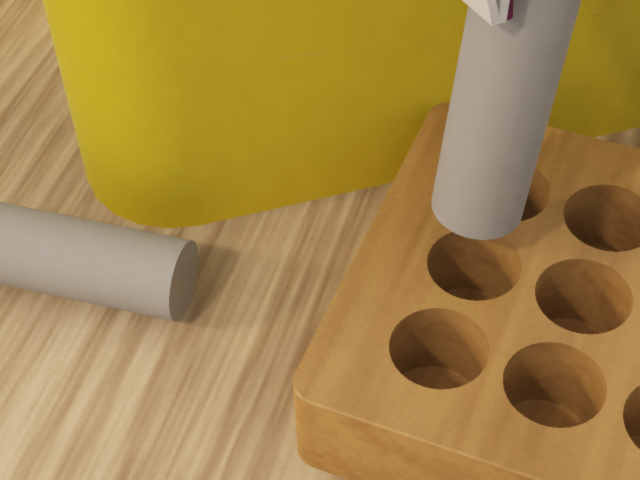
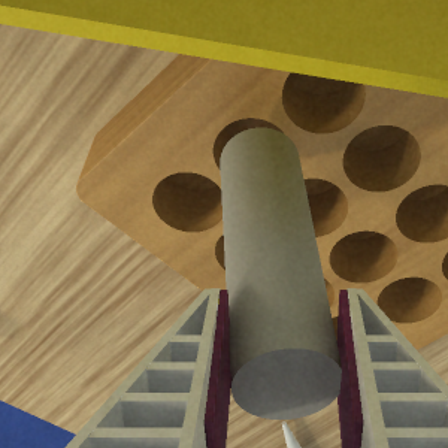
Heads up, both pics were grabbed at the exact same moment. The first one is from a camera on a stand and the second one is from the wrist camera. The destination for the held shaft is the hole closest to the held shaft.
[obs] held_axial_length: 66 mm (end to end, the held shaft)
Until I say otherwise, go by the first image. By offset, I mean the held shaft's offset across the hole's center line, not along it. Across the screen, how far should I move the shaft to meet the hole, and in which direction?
0.9 mm to the right

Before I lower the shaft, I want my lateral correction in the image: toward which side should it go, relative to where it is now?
The right.

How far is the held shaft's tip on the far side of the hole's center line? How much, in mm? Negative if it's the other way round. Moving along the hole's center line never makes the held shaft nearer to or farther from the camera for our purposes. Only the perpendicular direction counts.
5.1

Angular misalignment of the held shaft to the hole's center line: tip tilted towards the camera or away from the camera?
towards

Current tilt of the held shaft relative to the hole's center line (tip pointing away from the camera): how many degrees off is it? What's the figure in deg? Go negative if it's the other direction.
-3
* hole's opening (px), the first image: (474, 263)
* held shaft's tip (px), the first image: (476, 207)
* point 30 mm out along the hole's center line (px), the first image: (487, 159)
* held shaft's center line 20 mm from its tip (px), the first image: (494, 131)
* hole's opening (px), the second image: (252, 153)
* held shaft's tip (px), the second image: (259, 163)
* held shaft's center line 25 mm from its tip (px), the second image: (268, 230)
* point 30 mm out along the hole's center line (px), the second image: (247, 228)
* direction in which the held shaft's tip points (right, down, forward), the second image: [-0.09, -0.69, 0.71]
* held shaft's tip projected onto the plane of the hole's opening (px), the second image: (261, 136)
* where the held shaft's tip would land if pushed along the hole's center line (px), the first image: (472, 244)
